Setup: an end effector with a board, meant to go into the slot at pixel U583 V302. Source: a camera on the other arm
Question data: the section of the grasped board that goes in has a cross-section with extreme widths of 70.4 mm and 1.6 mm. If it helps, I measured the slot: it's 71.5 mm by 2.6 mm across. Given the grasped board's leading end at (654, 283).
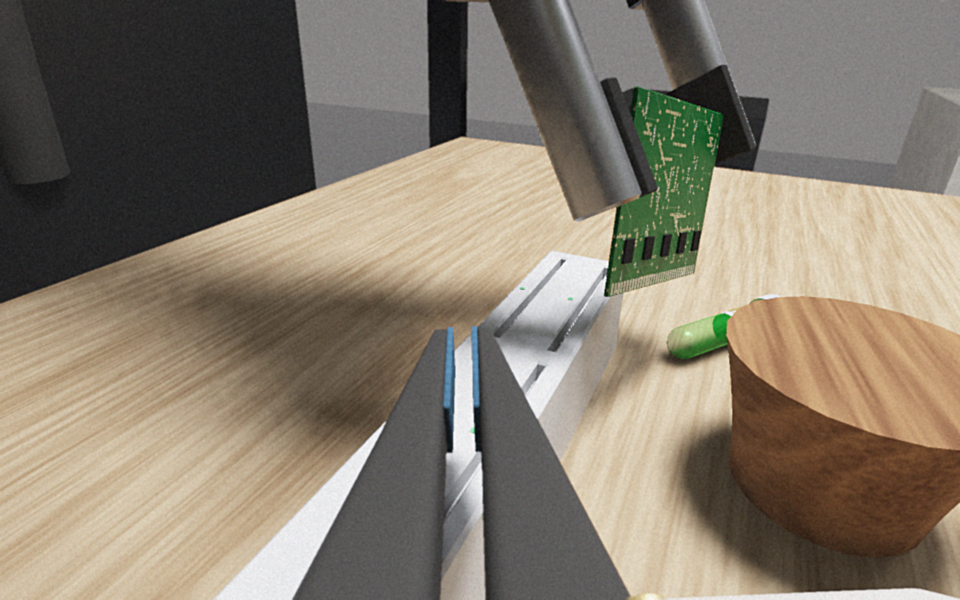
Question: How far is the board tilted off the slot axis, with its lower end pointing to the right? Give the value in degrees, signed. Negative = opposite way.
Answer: 0

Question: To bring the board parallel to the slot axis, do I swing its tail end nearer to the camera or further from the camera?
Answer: nearer

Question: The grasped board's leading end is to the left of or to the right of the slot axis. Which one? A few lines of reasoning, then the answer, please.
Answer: Lower end at (654, 283), slot at (583, 302)
Gap along the axis ≈ 7.3 mm
Pushed straight in, it lands at (651, 302)
Its miss has a component of 67.3 px to the right
Scale that way ≈ 2.9 px/mm
Offset = 67.3 / 2.9 = 23.2 mm
So: right

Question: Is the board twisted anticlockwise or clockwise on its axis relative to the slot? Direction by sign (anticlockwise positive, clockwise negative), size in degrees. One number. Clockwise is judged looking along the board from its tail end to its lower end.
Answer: -17

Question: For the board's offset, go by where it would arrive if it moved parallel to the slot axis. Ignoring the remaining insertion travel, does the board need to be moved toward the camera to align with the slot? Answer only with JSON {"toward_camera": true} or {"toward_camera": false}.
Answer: {"toward_camera": true}

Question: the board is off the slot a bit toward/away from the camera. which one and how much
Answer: away, 7.7 mm
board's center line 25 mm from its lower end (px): (666, 212)
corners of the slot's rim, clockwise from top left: (604, 266), (610, 267), (555, 350), (547, 348)
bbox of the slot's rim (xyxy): [547, 266, 610, 350]
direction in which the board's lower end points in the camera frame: [-0.09, 0.96, 0.25]
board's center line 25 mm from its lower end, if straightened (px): (667, 215)
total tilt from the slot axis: 13°
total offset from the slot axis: 24.4 mm
